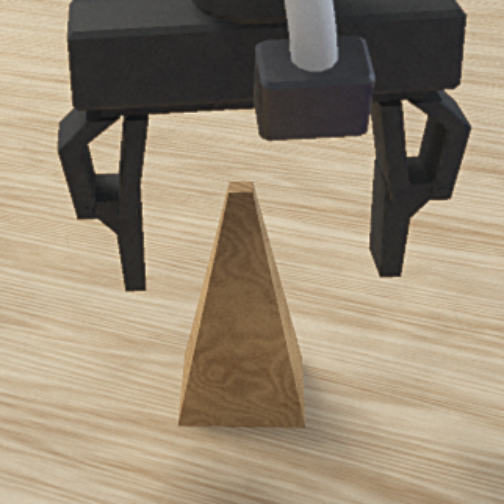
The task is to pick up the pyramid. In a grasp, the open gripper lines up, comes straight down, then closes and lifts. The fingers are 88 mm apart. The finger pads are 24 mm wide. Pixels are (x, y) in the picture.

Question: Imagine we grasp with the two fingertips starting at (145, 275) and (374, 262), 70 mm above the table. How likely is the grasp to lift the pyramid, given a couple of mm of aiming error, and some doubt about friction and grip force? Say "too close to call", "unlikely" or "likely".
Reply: too close to call
